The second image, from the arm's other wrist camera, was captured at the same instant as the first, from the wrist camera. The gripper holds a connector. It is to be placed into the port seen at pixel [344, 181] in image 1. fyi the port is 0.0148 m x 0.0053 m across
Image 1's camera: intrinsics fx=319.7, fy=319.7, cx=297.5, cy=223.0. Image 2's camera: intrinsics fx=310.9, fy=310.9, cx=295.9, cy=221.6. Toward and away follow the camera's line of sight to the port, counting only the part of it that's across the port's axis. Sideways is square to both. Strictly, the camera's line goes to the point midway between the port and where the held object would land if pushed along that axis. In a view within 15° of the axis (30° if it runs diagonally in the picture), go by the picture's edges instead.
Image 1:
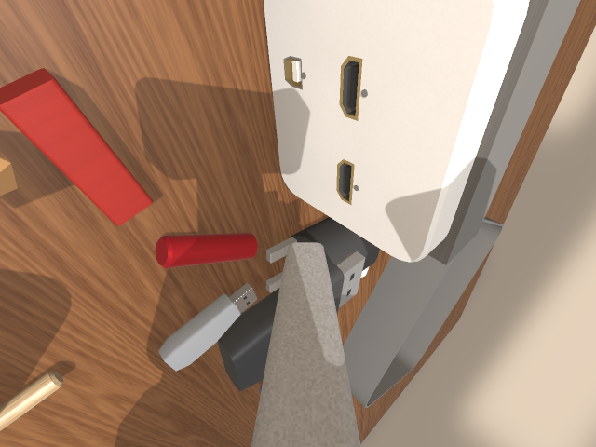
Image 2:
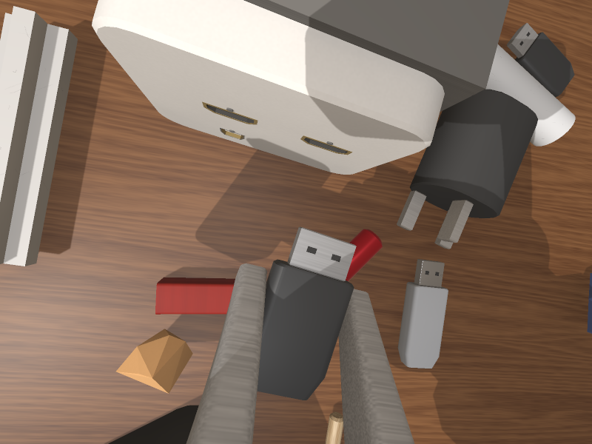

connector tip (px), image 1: (354, 270)
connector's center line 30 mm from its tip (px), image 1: (260, 343)
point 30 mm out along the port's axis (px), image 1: (278, 221)
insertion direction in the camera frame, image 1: [0.74, -0.47, 0.48]
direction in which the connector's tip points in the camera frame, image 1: [0.75, -0.43, 0.51]
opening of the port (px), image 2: (325, 146)
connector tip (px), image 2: (326, 235)
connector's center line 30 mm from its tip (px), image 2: (286, 357)
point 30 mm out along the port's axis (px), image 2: (301, 234)
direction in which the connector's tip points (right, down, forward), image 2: [0.31, -0.95, 0.03]
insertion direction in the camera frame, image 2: [0.27, -0.96, 0.02]
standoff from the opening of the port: 28 mm
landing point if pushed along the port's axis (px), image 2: (358, 121)
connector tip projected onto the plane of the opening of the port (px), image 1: (417, 219)
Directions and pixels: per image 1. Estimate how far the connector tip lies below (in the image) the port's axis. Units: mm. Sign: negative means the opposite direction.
23
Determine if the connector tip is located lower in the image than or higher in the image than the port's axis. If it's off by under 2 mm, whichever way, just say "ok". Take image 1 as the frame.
lower
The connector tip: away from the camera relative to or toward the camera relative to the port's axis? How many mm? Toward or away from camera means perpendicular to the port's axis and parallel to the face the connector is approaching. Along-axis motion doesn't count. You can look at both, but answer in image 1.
toward, 17 mm
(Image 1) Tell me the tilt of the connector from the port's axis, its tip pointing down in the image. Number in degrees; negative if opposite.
2
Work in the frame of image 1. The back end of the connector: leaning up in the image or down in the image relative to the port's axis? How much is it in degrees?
up, 2°
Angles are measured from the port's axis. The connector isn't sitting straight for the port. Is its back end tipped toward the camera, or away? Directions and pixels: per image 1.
Toward
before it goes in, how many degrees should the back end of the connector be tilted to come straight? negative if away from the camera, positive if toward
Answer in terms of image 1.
-2°
